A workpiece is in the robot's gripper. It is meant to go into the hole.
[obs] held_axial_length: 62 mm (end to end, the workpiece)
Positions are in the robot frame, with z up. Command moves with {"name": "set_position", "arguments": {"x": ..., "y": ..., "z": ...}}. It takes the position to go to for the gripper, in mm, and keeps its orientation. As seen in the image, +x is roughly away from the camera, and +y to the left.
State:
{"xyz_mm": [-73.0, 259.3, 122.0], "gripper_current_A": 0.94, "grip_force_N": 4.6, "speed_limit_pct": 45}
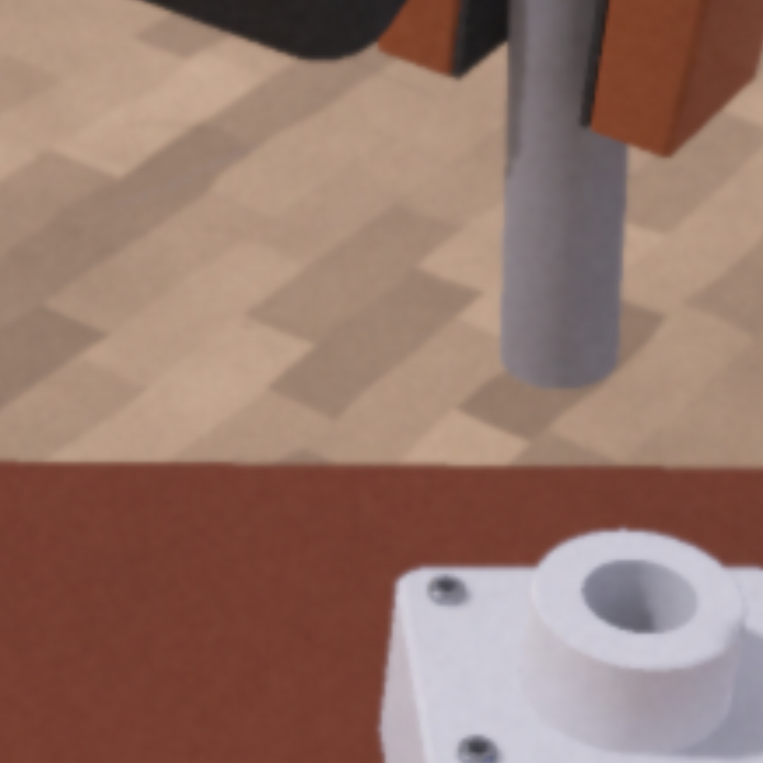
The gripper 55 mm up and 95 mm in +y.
{"name": "set_position", "arguments": {"x": -73.0, "y": 354.3, "z": 177.0}}
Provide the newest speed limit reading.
45%
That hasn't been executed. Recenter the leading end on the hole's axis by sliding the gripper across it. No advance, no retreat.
{"name": "set_position", "arguments": {"x": -64.5, "y": 245.6, "z": 122.0}}
